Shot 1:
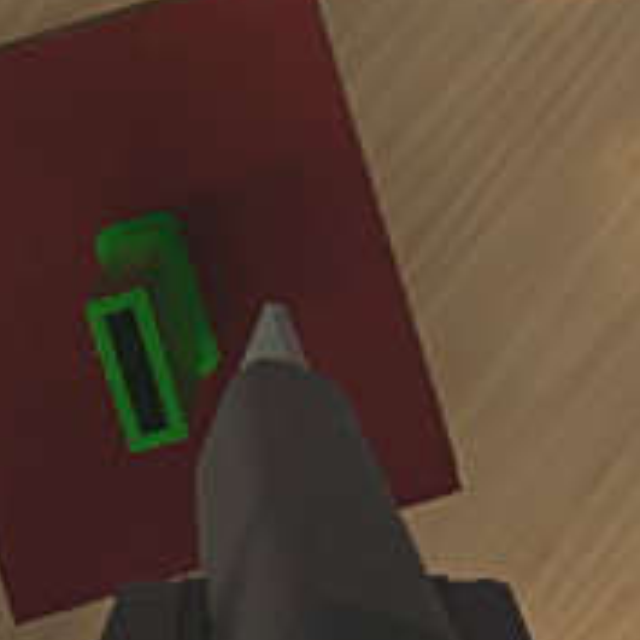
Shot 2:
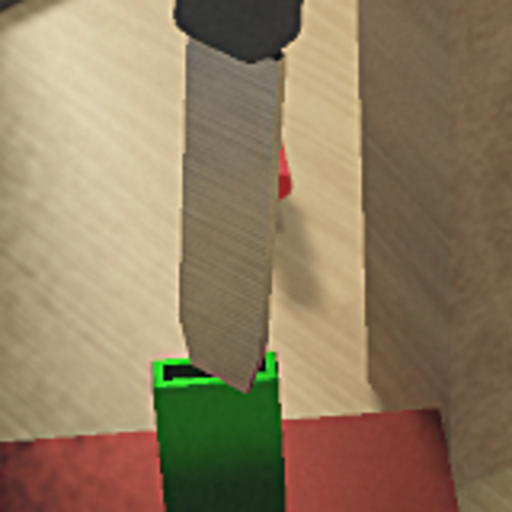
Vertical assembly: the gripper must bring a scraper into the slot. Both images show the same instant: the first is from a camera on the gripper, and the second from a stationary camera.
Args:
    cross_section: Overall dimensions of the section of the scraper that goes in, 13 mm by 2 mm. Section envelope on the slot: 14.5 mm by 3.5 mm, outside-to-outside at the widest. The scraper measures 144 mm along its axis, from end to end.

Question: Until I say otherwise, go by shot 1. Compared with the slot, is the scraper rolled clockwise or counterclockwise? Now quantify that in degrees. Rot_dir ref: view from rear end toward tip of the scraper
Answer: Clockwise, 39°
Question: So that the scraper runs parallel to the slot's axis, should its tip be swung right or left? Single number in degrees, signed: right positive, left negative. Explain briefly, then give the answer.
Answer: Tip at [251, 351]
50 mm back along its center line: [270, 431]
If it were straight, that would be at [235, 496]
The difference has a component of 34.6 px right
At about 11.42 px/mm, that's 34.6 / 11.42 = 3.0 mm
Its rear end leans asin(3.0 / 50) = 3° that way, so its tip points left
Answer: +3
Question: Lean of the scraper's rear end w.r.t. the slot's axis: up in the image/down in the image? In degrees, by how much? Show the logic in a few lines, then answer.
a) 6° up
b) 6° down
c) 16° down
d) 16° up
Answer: Tip at [251, 351]
50 mm back along its center line: [270, 431]
If it were straight, that would be at [235, 496]
The difference has a component of 63.3 px up in the image
At about 11.24 px/mm, that's 63.3 / 11.24 = 5.6 mm
Its rear end leans asin(5.6 / 50) = 6° that way, so its tip points down in the image
Answer: a
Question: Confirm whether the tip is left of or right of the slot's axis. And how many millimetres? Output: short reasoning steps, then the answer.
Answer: Tip at [251, 351], slot at [137, 371]
Gap along the axis ≈ 10.0 mm
Pushed straight in, it lands at [253, 329]
Its miss has a component of 117.0 px right
Scale that way ≈ 8.89 px/mm
Offset = 117.0 / 8.89 = 13.2 mm
Answer: Right, 13.2 mm
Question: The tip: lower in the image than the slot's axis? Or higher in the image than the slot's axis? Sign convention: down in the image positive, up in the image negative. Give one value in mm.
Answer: -4.8
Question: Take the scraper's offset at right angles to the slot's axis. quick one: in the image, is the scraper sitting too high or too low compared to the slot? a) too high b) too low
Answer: a
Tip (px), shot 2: [220, 376]
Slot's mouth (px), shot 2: [214, 368]
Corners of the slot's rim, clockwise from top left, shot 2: [163, 365], [265, 357], [266, 372], [163, 380]
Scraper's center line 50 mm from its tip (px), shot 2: [234, 75]
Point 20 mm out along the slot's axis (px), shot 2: [205, 254]
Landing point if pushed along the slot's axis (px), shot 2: [225, 433]
